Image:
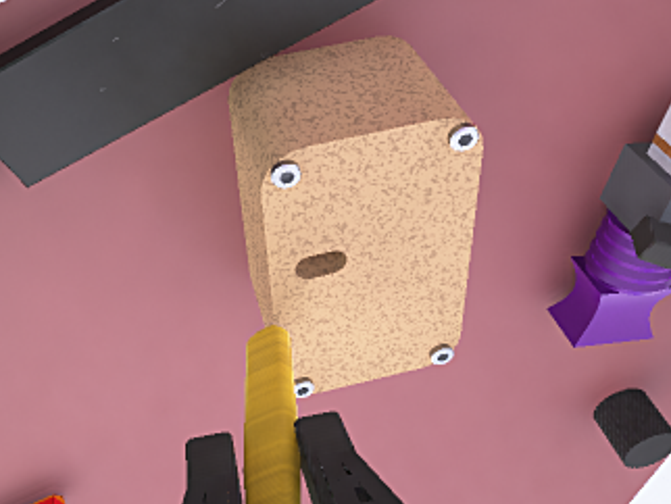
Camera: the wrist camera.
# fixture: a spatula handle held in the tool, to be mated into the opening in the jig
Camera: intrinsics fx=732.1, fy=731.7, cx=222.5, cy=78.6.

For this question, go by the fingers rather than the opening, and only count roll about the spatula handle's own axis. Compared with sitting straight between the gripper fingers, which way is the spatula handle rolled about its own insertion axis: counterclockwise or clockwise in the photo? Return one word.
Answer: counterclockwise

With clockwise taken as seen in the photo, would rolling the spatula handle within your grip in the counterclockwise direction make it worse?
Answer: Yes

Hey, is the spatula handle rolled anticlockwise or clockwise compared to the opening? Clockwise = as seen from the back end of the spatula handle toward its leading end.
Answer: anticlockwise

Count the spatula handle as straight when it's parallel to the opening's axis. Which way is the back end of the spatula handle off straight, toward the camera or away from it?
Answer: Toward the camera, by 26°.

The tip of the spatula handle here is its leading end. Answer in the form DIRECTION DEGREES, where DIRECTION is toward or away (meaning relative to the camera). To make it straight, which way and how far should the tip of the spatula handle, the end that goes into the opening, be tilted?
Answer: toward 26

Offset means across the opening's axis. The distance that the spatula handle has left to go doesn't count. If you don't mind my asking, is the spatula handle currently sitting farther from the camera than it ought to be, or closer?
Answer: farther

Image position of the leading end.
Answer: (267, 334)

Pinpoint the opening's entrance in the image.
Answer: (321, 265)

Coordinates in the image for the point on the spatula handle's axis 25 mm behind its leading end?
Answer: (269, 395)

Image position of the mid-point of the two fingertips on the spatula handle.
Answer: (266, 451)

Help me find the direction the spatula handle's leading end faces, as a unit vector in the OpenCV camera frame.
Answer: [0.04, -0.18, 0.98]

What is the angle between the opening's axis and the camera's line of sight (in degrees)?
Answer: 50

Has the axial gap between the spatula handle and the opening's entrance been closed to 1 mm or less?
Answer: yes

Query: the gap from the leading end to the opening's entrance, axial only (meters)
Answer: 0.0010

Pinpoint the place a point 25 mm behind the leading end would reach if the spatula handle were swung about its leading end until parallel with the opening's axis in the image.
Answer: (295, 428)
